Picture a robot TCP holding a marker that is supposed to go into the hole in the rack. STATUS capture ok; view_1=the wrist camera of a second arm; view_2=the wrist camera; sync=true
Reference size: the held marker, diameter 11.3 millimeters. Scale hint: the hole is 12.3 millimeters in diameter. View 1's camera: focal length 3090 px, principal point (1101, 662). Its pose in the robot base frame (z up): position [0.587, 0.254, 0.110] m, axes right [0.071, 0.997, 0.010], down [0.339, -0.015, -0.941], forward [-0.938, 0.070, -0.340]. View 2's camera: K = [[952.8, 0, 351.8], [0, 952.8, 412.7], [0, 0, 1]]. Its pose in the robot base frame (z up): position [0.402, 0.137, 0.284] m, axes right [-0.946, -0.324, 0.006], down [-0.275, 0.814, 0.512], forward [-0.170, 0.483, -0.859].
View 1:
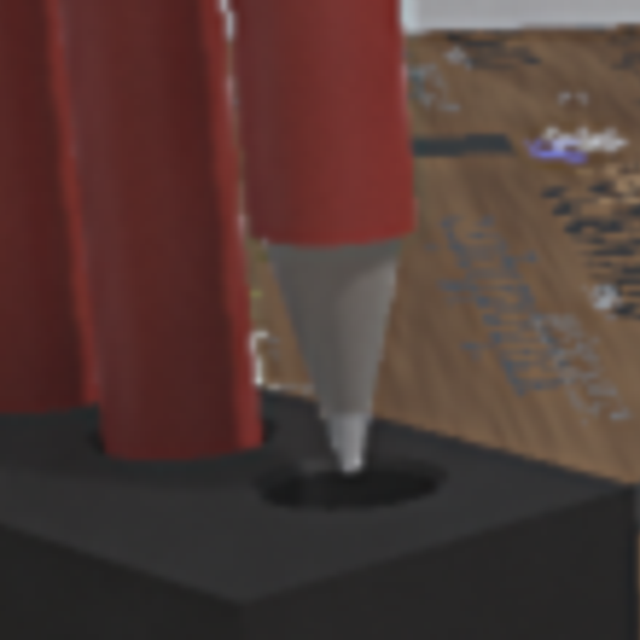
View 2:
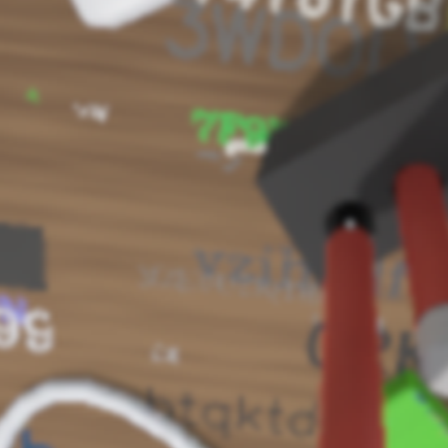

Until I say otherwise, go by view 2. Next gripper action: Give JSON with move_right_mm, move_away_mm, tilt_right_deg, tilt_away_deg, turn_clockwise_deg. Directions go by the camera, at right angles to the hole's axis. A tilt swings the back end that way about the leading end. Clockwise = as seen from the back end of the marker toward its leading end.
{"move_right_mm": 0.3, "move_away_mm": 0.0, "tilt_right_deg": 0, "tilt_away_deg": 0, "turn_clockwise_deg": 0}
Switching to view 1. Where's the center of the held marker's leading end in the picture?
(350, 468)
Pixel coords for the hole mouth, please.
(350, 482)
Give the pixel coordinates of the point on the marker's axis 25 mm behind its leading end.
(323, 113)
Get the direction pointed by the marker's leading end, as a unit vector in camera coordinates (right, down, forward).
[-0.01, 0.94, 0.34]
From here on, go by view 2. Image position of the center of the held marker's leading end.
(349, 225)
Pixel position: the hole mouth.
(350, 224)
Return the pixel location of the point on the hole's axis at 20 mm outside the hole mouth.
(350, 252)
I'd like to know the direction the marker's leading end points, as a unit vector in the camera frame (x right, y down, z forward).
[-0.01, -0.51, 0.86]
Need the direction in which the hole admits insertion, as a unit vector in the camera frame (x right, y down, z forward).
[-0.01, -0.51, 0.86]
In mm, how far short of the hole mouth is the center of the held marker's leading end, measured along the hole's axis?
1.1 mm
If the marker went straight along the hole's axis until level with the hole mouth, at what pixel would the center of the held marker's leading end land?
(349, 224)
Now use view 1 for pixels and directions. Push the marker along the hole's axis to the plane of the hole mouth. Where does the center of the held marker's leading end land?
(351, 482)
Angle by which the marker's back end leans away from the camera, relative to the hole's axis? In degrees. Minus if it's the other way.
0
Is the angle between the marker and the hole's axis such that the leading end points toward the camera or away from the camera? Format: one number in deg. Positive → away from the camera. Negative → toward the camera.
0
